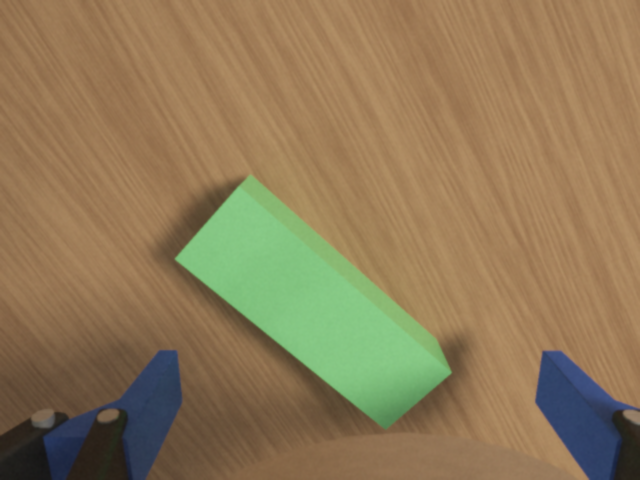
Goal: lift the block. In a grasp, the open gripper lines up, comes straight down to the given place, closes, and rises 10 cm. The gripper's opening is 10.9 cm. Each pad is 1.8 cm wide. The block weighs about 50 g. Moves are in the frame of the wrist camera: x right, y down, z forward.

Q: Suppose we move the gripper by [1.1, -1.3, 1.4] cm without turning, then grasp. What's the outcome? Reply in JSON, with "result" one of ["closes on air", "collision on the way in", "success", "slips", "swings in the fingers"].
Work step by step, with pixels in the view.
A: Open fingertips: [225, 324] and [551, 324]
Their height above the table: 1.0 cm
Way in: clear.
The fingers overlap it by 1.2 cm from their tips.
Width at the pads: 5.5 cm
Once gripped, the pads press on it head-on.
Weight: about 50 g
Center of mass: [318, 303], 1.2 cm horizontally from the middle of where it's gripped
The pads can hold that.
Answer: {"result": "success"}
